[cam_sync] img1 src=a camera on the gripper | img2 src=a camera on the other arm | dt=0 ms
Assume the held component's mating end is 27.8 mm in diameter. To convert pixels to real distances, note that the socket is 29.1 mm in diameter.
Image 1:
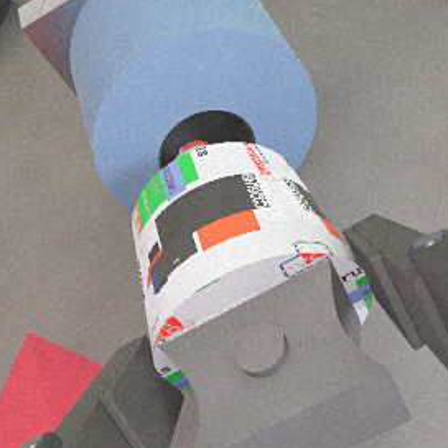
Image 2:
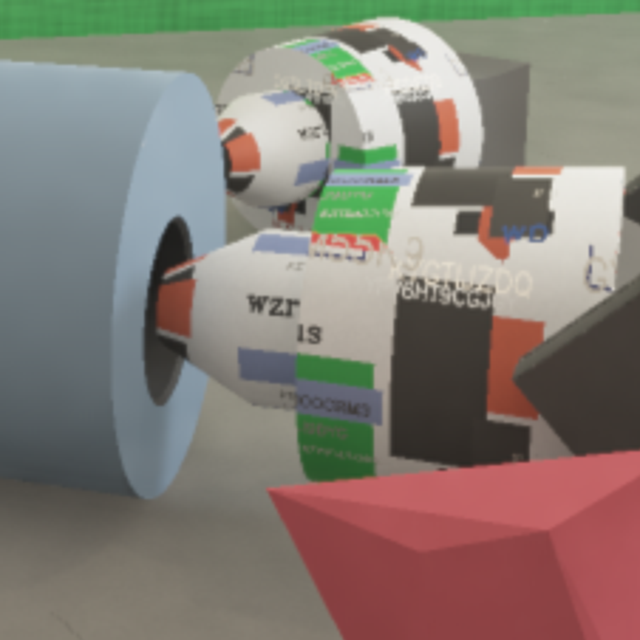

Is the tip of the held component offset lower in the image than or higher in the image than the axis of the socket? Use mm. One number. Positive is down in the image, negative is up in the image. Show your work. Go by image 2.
Tip at (167, 307), socket at (170, 310)
Gap along the axis ≈ 0.5 mm
Pushed straight in, it lands at (164, 306)
Its miss has a component of 3.2 px up in the image
Scale that way ≈ 6.22 px/mm
Offset = 3.2 / 6.22 = 0.5 mm
Answer: -0.5

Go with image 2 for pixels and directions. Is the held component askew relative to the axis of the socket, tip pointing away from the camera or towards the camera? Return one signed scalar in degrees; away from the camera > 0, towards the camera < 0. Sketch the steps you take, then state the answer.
If it were straight, the held component would be seen about 76° from end-on
It's seen about 75° from end-on
Its rear end leans 76 - 75 = 1° towards the camera, so its tip points away from the camera
Answer: 1

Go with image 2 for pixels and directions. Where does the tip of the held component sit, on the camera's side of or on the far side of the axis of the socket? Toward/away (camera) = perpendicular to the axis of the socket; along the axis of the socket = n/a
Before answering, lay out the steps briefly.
Image 2: tip at (167, 307), socket at (170, 310)
Image 1: tip at (195, 157), socket at (208, 154)
Let g be the gap along the axis, d the offset away from image 2's camera, and s the offset downward in image 2
s ≈ -0.5 mm
In image 2 it looks -0.5 mm out along the axis: 0.97 g + 0.25 d = -0.5
In image 1 it looks -3.9 mm across the axis (right is positive): 0.98 d - 0.19 s = -3.9
Solving: g = 0.5 mm, d = -4.1 mm
Answer: camera's side

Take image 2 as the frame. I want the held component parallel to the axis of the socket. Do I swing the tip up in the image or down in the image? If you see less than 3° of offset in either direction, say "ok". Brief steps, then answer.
Tip at (167, 307)
50 mm back along its center line: (486, 340)
If it were straight, that would be at (486, 341)
The difference has a component of 1.3 px up in the image
At about 6.64 px/mm, that's 1.3 / 6.64 = 0.2 mm
Its rear end leans asin(0.2 / 50) = 0° that way
Answer: ok
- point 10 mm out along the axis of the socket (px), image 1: (217, 175)
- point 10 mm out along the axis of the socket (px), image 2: (230, 317)
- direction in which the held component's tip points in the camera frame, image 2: [-0.95, -0.06, 0.31]
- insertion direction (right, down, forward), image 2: [-0.95, -0.07, 0.31]
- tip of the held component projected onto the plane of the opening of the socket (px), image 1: (195, 156)

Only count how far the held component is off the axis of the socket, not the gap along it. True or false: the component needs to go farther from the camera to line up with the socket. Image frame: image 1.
True

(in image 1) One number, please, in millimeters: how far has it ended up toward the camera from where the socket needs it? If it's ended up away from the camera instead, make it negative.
+1.2 mm
